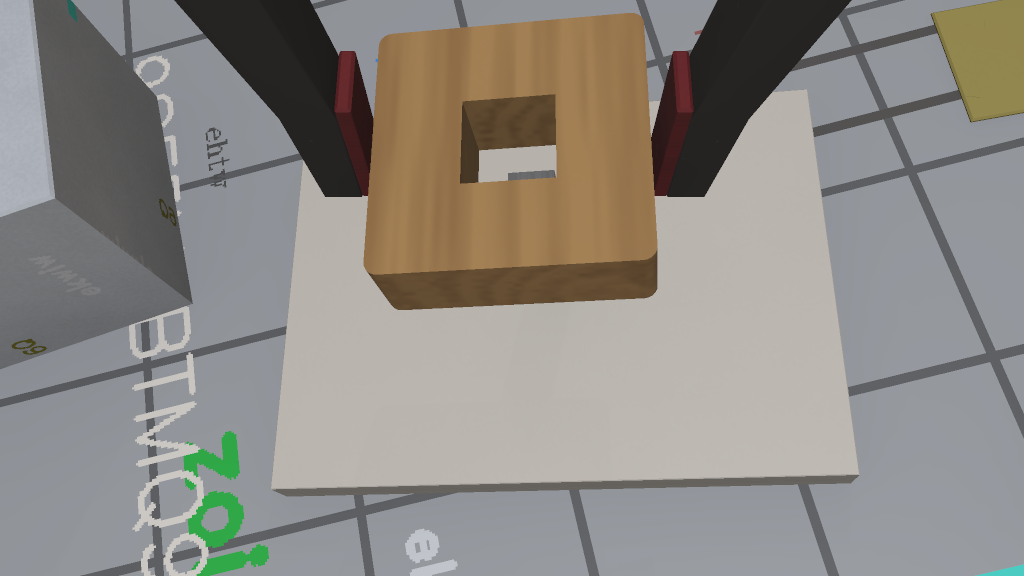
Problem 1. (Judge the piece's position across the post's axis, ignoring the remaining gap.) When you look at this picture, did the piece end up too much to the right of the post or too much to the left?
left
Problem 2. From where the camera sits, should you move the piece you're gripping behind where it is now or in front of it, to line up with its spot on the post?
In front
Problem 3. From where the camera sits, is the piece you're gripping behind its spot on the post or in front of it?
Behind
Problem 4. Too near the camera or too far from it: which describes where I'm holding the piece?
Too far from it.
